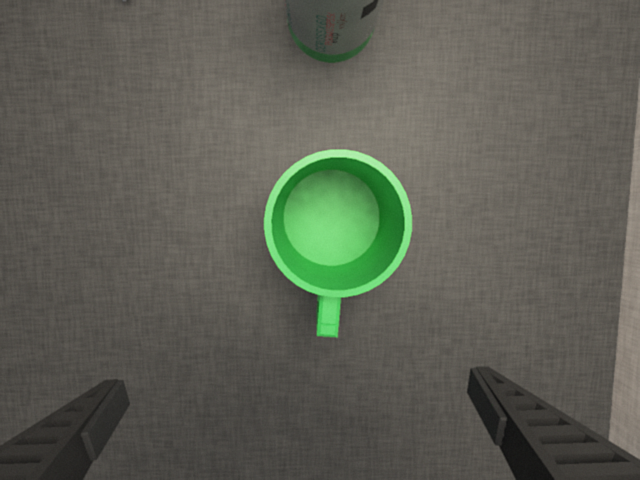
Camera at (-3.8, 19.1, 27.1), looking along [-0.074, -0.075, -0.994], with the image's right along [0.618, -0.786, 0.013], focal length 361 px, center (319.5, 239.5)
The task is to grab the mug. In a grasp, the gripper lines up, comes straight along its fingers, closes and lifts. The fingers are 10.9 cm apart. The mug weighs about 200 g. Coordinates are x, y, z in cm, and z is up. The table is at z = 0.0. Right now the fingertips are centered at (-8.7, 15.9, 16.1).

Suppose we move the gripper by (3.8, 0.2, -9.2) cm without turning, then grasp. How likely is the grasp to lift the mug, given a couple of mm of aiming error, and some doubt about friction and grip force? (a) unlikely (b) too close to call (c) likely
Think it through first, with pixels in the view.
Open fingertips: (248, 253) and (441, 247)
Their height above the table: 7.0 cm
Way in: clear.
The fingers overlap it by 1.4 cm from their tips.
Width at the pads: 7.3 cm
Once gripped, the pads press on it about 20° from head-on.
Weight: about 200 g
Center of mass: (332, 229)
The pads can hold that.
Answer: c

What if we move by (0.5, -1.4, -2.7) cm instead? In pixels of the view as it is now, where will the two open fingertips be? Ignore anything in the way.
(200, 366) and (475, 357)

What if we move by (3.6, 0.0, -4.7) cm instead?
(229, 274) and (475, 266)

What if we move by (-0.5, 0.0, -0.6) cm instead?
(128, 392) and (450, 381)

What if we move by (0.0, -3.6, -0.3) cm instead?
(219, 449) and (544, 437)

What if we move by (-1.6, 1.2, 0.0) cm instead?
(69, 406) and (409, 394)

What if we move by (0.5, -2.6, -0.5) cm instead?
(205, 417) and (527, 406)

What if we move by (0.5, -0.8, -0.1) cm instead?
(158, 393) and (494, 381)
